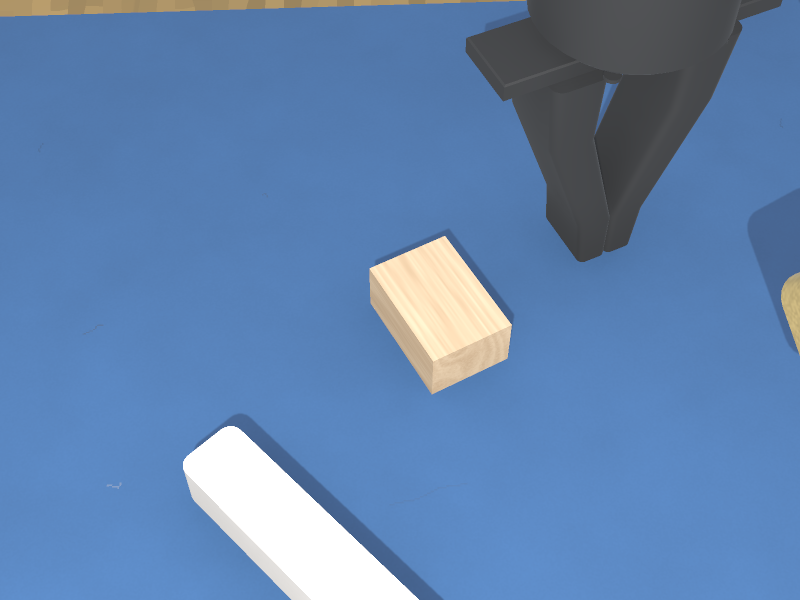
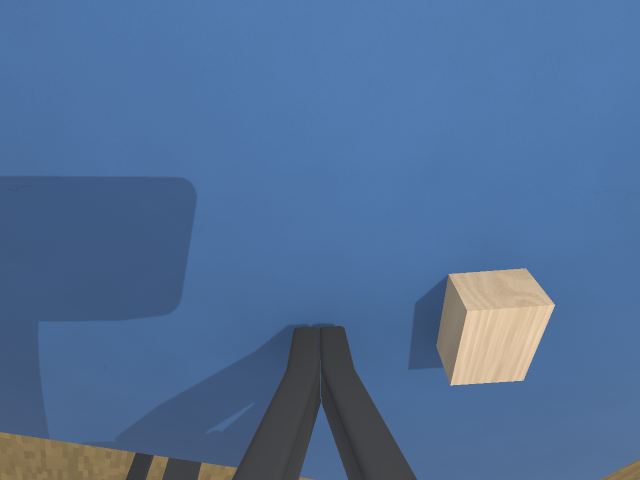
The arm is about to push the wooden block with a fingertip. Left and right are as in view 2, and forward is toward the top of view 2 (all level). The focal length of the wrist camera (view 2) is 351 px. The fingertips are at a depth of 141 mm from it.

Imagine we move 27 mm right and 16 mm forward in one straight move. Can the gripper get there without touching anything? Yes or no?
Yes
